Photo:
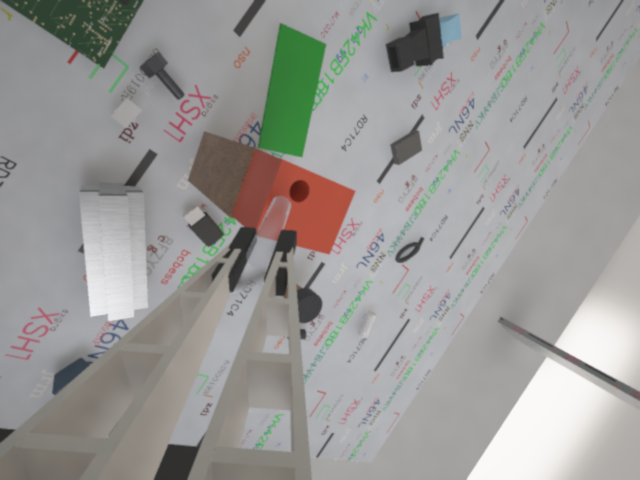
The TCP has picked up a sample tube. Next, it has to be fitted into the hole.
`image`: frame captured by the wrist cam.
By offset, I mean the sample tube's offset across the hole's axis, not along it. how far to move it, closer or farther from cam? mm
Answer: farther, 10 mm
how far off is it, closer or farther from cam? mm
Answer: closer, 10 mm
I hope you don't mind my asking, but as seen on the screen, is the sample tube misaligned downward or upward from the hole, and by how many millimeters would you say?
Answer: Downward, 10 mm
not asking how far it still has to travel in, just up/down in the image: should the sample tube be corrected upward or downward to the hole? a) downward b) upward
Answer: b
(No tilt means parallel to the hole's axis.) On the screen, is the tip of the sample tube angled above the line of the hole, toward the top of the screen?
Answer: Yes
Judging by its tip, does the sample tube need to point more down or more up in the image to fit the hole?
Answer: down
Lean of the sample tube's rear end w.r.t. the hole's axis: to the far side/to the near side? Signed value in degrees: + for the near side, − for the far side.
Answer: +28
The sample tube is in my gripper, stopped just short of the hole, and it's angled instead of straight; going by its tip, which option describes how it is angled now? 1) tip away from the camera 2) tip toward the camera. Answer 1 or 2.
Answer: 1
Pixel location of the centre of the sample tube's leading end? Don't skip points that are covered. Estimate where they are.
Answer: (281, 204)
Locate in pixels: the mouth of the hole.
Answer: (299, 191)
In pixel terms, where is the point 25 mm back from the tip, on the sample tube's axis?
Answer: (273, 224)
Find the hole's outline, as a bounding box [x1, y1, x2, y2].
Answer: [289, 179, 309, 202]
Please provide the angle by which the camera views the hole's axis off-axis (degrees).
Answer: 31 deg
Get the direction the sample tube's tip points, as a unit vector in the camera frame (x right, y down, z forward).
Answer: [0.04, -0.46, 0.89]
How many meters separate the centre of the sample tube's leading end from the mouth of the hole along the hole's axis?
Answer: 0.007 m
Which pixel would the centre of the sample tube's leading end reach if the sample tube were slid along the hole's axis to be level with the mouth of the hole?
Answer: (276, 201)
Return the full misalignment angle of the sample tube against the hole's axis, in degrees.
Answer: 34 deg
